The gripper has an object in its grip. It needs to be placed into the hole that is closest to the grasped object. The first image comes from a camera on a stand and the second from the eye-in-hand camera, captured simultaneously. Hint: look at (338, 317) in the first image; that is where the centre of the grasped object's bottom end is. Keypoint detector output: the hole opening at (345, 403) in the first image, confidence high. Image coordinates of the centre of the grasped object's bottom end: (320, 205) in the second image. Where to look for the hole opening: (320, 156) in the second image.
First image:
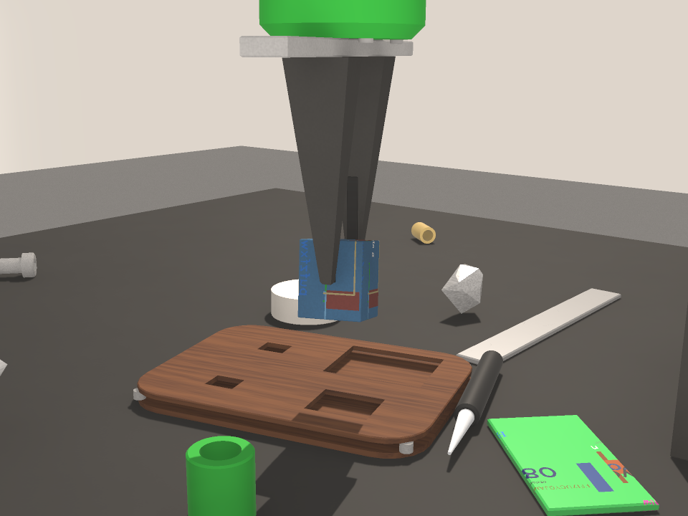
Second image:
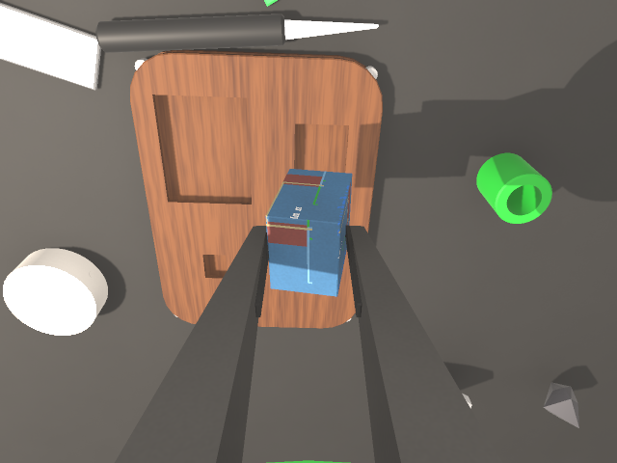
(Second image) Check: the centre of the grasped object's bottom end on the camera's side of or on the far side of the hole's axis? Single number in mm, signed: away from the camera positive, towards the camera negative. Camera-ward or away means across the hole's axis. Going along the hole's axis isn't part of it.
3
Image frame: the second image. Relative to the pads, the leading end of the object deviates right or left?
Right
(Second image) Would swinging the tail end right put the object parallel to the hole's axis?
Yes
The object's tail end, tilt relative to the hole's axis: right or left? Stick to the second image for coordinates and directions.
Left
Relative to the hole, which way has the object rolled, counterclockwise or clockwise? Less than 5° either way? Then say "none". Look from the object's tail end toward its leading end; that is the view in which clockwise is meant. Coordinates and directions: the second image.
none
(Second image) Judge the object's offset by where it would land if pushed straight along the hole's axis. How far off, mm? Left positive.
1 mm
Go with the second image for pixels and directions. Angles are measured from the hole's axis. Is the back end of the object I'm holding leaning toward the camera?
No.
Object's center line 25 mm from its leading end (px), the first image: (340, 251)
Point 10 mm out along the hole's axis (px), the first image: (345, 379)
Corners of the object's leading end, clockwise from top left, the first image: (297, 317), (317, 312), (377, 316), (360, 322)
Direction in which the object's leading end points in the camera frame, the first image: [-0.03, 1.00, 0.05]
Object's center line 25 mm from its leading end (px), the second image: (306, 249)
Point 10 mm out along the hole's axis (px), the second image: (321, 166)
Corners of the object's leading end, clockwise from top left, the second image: (289, 168), (352, 173), (348, 239), (291, 234)
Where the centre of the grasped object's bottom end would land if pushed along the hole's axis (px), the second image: (318, 165)
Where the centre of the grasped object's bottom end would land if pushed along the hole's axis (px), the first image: (337, 401)
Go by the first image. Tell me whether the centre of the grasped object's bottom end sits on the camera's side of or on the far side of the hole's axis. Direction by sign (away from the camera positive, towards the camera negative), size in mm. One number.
2
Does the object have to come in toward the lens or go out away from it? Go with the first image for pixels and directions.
in
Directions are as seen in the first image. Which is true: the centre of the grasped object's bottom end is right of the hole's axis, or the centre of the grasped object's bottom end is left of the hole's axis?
Left
